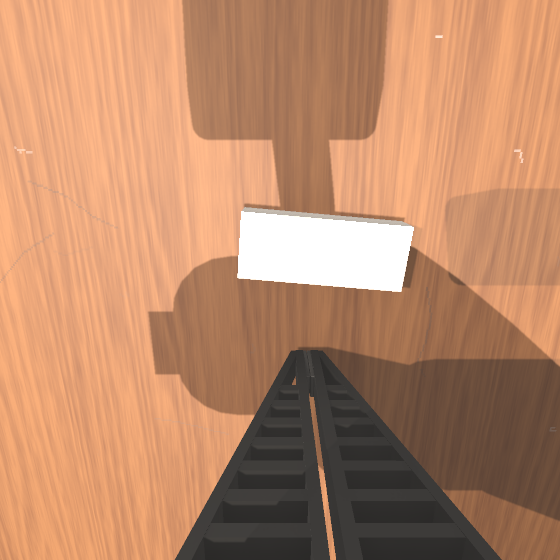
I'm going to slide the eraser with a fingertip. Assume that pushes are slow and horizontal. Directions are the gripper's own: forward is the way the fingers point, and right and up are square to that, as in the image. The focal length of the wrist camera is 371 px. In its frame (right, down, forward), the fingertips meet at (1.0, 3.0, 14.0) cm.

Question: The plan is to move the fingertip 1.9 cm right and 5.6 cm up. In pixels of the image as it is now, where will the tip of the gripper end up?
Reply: (366, 211)

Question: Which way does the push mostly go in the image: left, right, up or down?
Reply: up

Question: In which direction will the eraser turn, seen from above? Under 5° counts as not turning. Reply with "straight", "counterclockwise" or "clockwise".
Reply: counterclockwise

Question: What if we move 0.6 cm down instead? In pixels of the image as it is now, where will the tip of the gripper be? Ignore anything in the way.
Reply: (306, 373)

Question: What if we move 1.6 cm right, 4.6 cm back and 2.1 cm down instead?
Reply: (375, 511)

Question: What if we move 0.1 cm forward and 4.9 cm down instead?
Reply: (303, 461)
